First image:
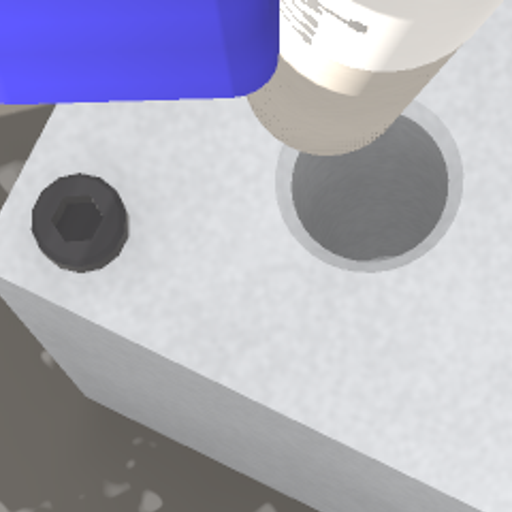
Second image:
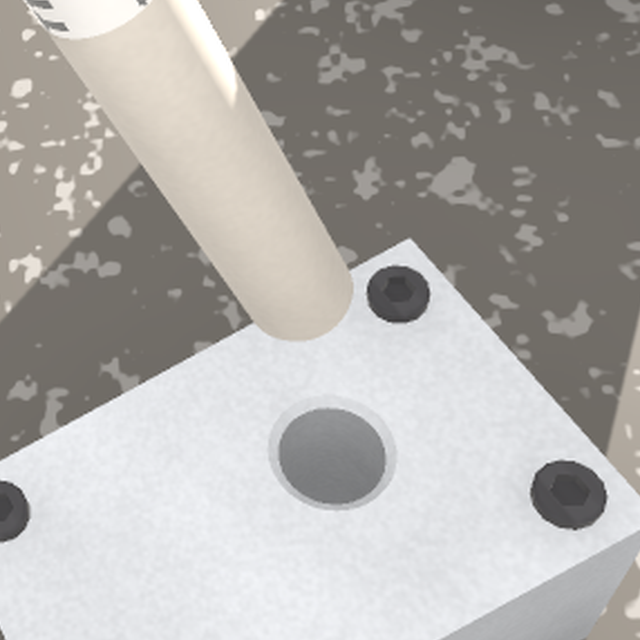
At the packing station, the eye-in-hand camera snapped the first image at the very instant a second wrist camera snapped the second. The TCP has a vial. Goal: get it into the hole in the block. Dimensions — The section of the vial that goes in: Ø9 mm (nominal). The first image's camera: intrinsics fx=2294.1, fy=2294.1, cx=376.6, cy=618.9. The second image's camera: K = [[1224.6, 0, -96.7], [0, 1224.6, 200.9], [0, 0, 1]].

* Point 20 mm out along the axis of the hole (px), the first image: [350, 77]
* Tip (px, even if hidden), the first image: [325, 72]
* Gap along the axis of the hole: 29 mm
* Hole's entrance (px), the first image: [369, 180]
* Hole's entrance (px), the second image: [331, 451]
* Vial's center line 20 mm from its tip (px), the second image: [222, 173]
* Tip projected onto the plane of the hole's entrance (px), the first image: [356, 223]
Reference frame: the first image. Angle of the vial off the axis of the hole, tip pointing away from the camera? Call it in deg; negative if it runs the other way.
15
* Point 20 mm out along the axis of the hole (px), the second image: [329, 368]
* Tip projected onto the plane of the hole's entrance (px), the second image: [309, 430]
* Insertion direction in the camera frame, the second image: [0.28, 0.54, 0.79]
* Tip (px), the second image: [302, 299]
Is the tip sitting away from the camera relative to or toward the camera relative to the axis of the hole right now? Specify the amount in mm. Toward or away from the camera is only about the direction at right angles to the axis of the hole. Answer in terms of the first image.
Toward, 3 mm
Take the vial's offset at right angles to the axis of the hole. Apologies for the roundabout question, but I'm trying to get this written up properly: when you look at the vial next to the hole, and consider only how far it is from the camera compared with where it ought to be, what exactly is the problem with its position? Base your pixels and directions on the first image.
It's too close to the camera
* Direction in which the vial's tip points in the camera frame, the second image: [0.52, 0.53, 0.67]
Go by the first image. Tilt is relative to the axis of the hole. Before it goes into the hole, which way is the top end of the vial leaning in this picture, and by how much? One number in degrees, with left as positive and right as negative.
-4°
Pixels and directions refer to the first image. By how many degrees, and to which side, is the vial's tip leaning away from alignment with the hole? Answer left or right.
4 degrees, left
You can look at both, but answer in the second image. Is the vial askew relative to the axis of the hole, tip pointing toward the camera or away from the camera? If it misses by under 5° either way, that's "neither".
neither
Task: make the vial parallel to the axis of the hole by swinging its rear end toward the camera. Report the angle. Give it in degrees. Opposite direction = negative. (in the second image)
1
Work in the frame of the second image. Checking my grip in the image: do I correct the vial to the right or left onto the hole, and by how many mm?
Right, 2 mm
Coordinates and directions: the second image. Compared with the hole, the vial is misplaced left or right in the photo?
Left
